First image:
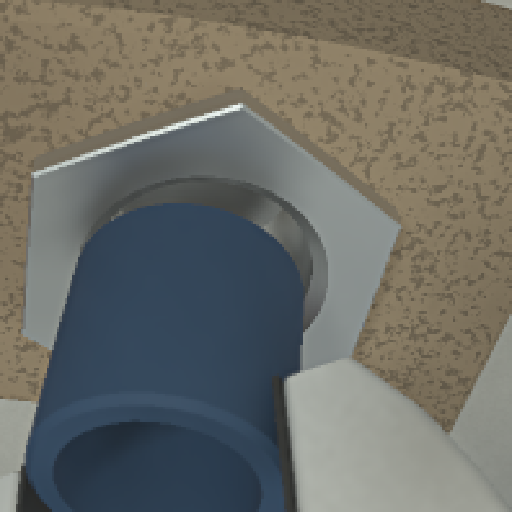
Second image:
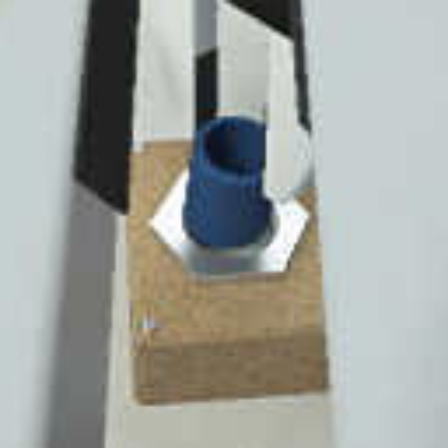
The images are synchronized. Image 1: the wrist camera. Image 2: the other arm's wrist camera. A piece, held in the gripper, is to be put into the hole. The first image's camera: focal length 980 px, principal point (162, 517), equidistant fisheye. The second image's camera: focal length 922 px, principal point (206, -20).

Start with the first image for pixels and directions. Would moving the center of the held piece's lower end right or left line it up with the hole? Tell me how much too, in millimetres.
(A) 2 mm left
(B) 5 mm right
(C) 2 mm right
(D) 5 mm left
C

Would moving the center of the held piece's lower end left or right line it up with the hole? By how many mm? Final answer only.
right, 2 mm

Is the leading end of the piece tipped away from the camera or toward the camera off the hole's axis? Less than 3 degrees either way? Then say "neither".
toward

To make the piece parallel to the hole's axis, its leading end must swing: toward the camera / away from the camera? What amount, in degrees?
away, 4 degrees

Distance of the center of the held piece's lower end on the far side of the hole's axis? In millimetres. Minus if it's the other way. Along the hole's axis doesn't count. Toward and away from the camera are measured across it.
-2

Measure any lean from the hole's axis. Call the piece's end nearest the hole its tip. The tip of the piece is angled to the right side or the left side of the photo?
It is angled to the right side.

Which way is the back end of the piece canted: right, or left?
It's canted left.

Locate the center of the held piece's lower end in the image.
(188, 293)

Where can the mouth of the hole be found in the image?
(202, 281)

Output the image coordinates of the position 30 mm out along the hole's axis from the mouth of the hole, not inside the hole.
(203, 451)

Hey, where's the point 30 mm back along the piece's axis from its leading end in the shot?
(157, 483)

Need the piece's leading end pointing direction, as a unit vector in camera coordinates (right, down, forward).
[0.13, -0.82, 0.55]

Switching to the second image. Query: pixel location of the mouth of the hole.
(230, 218)

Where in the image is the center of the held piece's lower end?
(226, 212)

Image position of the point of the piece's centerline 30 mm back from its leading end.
(239, 149)

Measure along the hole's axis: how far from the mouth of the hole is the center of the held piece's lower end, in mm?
5 mm

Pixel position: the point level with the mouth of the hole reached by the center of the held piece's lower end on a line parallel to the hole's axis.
(225, 223)

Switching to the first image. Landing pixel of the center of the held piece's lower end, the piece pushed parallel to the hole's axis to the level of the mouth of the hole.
(188, 268)

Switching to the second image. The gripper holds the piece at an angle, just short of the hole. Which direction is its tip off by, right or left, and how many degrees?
Left, 5 degrees

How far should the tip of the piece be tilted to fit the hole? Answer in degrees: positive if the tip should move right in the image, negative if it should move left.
+5°
